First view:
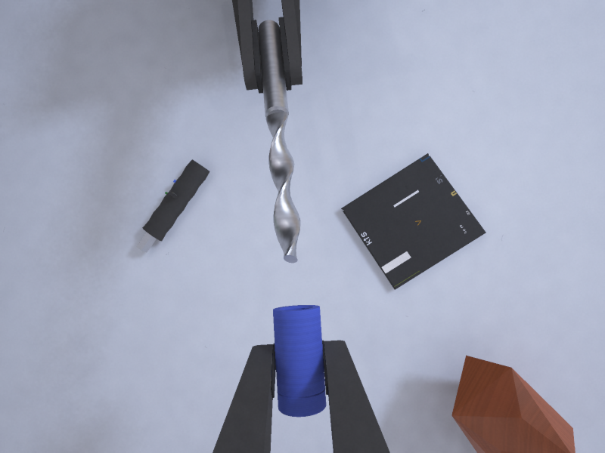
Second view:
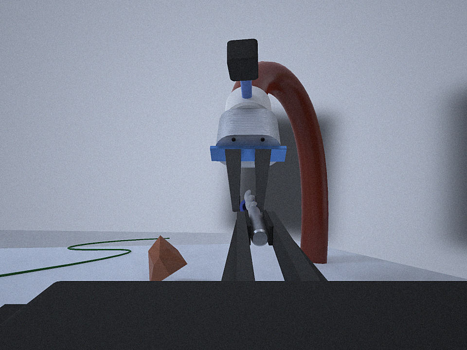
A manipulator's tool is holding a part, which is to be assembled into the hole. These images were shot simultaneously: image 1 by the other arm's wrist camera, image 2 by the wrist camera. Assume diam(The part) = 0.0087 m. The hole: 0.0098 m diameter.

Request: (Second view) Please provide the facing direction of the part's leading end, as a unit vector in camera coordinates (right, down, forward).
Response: [0.00, -0.14, 0.99]

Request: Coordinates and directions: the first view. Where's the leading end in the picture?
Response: [290, 259]

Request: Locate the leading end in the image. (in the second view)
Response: [248, 194]

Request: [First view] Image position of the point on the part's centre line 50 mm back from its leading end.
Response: [278, 126]

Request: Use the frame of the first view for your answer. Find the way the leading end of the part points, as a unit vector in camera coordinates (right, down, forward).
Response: [0.10, 0.92, -0.38]

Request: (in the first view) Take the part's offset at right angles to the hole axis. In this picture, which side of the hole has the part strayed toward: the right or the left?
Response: It has strayed toward the left.

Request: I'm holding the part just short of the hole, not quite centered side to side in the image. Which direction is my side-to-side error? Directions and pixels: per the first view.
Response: Leftward.

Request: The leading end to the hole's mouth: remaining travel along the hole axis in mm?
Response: 16.1 mm

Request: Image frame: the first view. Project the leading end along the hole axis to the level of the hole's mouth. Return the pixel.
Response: [293, 312]

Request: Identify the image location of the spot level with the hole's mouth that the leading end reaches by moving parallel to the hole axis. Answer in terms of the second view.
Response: [248, 195]

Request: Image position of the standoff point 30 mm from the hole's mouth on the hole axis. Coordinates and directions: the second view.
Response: [248, 205]

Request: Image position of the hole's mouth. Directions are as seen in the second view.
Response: [247, 207]

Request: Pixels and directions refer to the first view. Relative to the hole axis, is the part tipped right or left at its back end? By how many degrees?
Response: left, 2.0°

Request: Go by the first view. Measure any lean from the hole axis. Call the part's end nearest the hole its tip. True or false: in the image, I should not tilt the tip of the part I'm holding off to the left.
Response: False

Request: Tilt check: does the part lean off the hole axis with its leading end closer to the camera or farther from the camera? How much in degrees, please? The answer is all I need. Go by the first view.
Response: closer, 17.4°

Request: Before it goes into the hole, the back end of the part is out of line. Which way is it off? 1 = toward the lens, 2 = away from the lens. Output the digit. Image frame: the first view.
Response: 2

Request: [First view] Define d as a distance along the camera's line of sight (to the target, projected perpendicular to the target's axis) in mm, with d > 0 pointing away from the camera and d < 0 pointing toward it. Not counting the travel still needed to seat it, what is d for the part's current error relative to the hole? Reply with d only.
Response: -10.5

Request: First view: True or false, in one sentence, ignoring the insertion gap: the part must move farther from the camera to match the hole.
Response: True, it must move farther from the camera.

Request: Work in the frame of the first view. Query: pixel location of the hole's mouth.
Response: [296, 307]

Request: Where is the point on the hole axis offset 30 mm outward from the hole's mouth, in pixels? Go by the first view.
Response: [290, 218]

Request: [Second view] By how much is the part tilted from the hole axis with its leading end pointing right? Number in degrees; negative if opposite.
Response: -2.5

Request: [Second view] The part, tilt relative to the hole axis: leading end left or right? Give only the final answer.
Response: left
